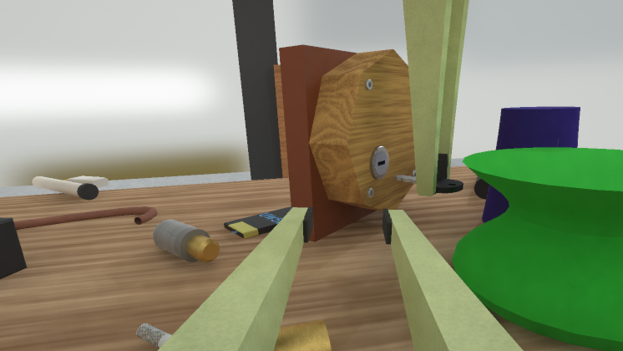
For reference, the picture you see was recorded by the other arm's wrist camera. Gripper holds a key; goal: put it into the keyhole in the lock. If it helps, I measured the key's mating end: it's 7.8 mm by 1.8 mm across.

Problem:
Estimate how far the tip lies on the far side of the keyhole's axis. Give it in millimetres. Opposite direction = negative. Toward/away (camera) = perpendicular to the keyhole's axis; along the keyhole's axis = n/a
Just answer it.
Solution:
5.6
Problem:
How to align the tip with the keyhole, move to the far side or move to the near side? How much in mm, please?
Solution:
5.6 mm to the near side
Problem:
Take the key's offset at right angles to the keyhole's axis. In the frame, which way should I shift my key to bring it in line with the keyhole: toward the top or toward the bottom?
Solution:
top
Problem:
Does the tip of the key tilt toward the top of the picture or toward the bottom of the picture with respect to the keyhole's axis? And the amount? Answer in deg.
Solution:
3° up
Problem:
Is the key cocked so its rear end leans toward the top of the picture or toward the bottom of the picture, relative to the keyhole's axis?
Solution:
Down
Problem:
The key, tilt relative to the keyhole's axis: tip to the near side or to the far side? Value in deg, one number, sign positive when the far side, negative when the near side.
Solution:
13
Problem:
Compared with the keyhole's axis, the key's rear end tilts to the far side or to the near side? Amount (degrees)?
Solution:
13° to the near side
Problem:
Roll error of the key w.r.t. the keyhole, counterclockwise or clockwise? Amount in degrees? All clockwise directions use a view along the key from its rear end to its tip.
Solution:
Hard to tell from this view: somewhere between 19° clockwise and 16° counterclockwise. I'd look again from closer, or from another side.
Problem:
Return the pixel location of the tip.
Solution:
(396, 177)
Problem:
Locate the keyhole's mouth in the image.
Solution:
(381, 163)
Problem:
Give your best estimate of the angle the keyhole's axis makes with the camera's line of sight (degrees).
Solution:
61
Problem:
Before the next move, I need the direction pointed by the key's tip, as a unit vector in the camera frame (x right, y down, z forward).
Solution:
[-0.67, -0.19, 0.72]
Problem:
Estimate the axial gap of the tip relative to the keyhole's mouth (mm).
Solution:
7.3
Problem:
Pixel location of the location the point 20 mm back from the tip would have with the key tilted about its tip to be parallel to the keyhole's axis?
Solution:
(428, 180)
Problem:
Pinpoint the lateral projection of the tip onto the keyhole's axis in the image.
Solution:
(392, 163)
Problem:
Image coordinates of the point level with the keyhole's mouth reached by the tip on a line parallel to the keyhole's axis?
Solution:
(384, 176)
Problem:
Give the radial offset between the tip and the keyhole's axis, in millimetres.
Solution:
9.2
